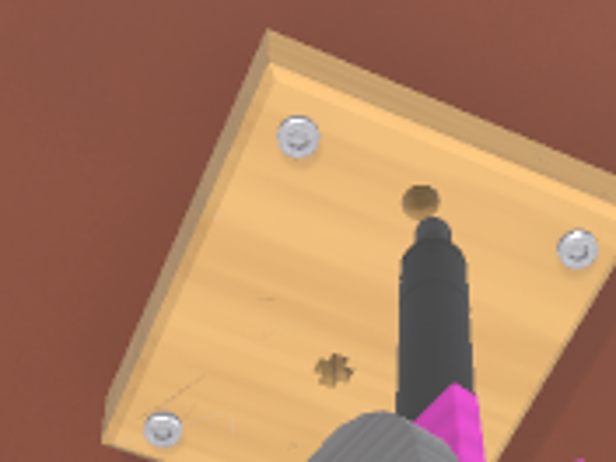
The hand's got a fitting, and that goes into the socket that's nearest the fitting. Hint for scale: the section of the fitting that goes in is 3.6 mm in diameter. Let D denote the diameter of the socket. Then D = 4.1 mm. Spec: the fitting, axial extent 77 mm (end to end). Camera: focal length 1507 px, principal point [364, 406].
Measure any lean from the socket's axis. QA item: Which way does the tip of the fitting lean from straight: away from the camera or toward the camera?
The tip leans 8° away from the camera.
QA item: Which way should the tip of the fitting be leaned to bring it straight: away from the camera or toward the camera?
The tip should be leaned 8° toward the camera.
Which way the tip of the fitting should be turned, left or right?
It should be turned to the left.
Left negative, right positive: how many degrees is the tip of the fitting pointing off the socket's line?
5°
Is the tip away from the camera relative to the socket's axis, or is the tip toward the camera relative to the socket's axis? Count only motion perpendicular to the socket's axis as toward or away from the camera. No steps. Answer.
Toward
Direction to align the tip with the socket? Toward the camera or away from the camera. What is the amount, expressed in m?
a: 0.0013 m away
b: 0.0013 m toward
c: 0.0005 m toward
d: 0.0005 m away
a
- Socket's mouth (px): [420, 202]
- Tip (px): [432, 233]
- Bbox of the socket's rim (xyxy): [401, 184, 440, 220]
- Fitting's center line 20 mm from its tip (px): [434, 312]
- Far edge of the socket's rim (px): [425, 219]
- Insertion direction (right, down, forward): [-0.08, -0.54, 0.84]
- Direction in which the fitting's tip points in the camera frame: [0.04, -0.44, 0.90]
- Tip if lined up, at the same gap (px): [431, 245]
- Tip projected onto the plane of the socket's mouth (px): [421, 190]
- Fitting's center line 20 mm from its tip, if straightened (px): [458, 334]
